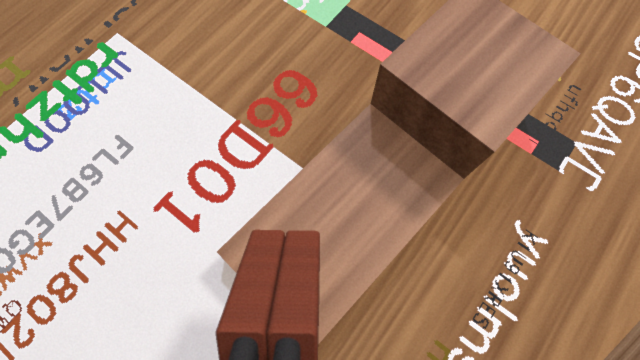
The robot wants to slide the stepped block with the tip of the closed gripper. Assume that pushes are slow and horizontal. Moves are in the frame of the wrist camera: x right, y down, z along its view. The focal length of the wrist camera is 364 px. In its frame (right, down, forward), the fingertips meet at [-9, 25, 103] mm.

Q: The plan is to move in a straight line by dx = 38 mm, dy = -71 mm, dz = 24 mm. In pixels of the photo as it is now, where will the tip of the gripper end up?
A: [401, 46]

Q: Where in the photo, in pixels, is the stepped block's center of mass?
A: [420, 133]

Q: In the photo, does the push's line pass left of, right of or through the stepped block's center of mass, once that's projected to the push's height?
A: Left of it

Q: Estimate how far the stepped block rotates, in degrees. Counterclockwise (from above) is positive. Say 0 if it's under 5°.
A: -25

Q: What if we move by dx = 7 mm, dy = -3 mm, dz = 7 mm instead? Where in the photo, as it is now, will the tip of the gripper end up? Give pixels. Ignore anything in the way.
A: [312, 249]
